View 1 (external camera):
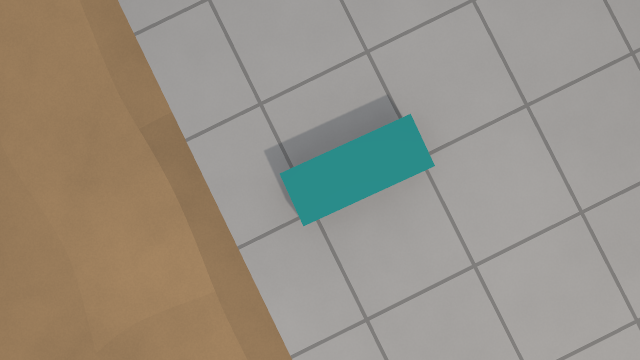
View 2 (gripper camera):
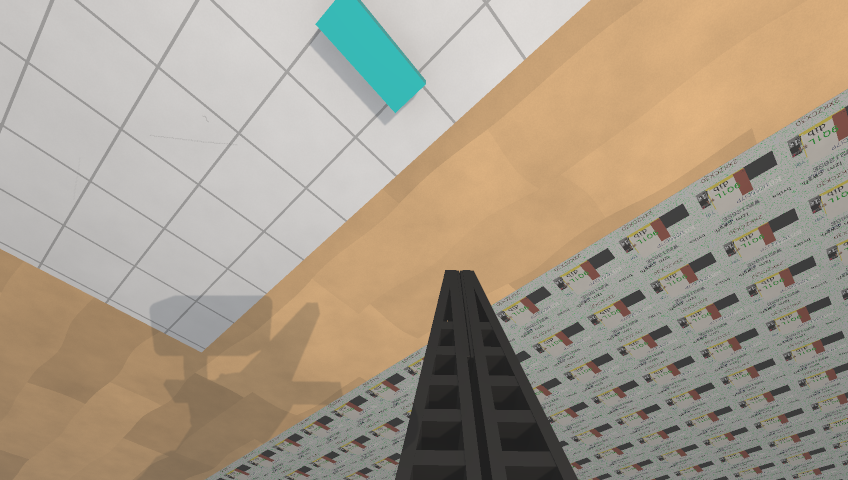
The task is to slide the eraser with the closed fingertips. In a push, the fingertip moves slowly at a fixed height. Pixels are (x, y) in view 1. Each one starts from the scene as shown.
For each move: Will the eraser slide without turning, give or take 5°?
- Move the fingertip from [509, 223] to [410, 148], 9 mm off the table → No.
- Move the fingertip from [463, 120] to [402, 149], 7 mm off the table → Yes.
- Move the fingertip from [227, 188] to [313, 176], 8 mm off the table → Yes.
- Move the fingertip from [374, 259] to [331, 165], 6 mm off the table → No.
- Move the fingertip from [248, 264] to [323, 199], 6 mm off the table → Yes.
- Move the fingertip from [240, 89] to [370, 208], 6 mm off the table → No.
